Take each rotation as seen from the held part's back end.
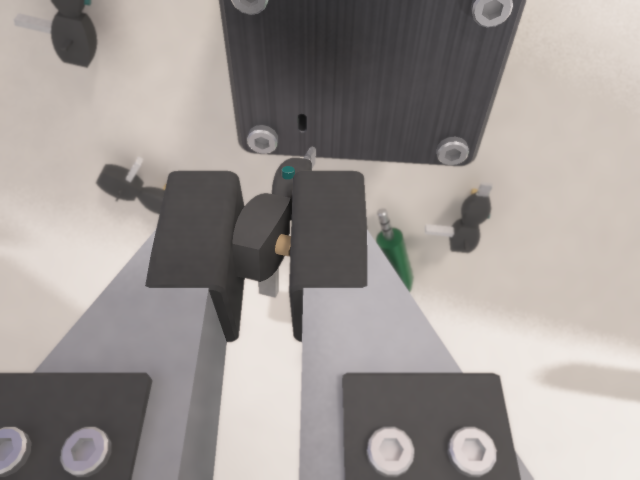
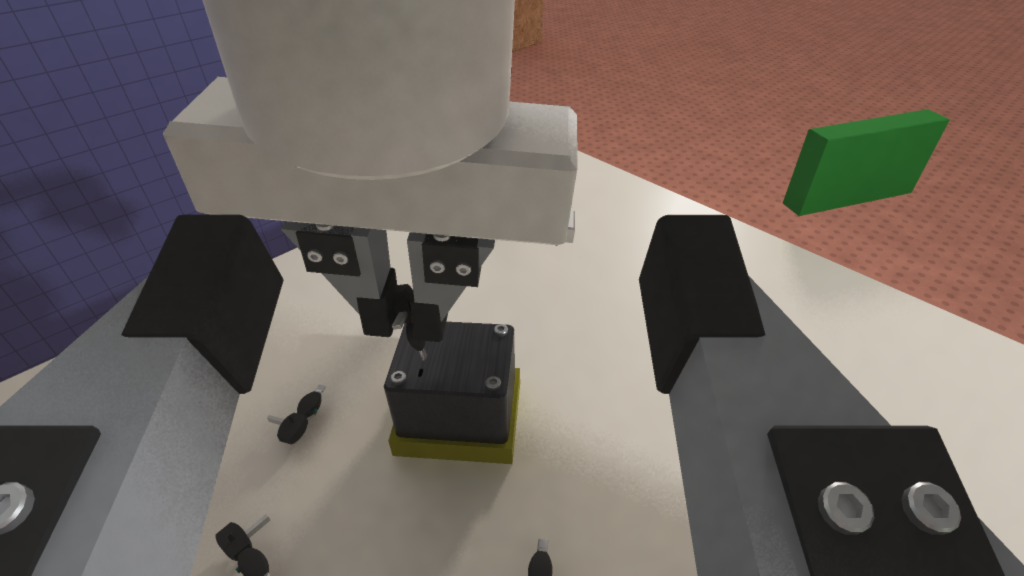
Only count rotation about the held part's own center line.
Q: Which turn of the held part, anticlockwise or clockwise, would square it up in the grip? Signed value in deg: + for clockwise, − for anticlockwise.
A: -2.8
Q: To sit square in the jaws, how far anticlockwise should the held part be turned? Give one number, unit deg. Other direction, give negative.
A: 2.8
